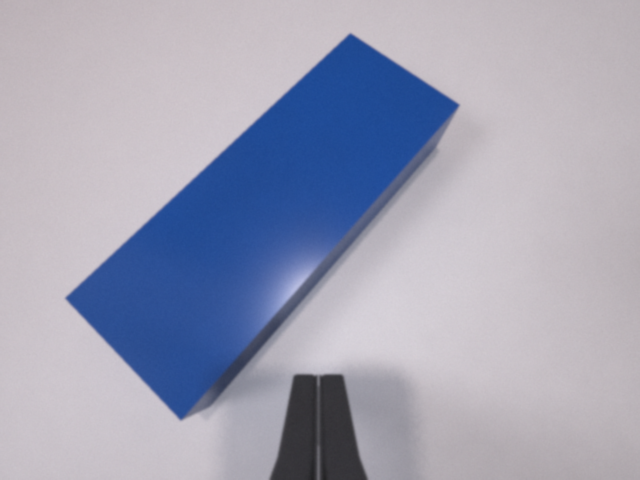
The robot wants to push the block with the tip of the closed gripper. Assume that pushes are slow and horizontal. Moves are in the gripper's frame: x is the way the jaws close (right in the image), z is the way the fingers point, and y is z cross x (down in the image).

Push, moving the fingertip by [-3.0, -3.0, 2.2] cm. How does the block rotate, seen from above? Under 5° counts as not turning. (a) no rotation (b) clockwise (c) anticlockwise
b
